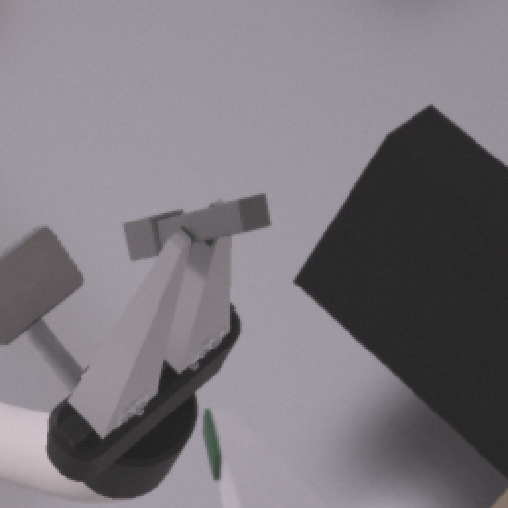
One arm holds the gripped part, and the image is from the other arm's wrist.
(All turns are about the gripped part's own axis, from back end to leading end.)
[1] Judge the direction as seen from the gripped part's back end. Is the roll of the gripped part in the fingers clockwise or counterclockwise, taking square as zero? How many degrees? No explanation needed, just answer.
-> counterclockwise, 22°
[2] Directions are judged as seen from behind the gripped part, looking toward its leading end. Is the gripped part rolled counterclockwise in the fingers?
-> yes
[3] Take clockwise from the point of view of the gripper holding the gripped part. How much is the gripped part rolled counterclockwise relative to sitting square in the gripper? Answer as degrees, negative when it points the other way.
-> +22
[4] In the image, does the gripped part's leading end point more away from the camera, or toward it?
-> toward
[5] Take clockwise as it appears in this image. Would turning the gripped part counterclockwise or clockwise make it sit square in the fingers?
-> counterclockwise
